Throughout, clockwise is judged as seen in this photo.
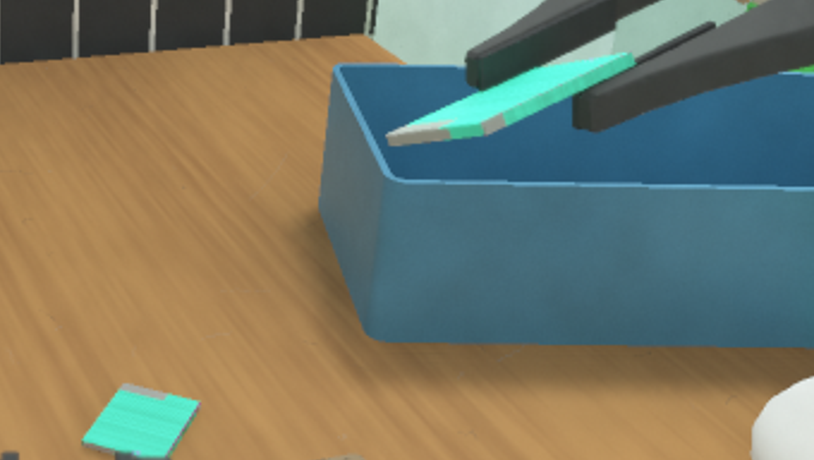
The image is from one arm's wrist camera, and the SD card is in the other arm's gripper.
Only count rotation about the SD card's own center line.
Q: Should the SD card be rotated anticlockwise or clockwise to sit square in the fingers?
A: clockwise
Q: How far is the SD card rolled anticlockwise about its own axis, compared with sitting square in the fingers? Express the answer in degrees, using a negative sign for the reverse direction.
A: 23
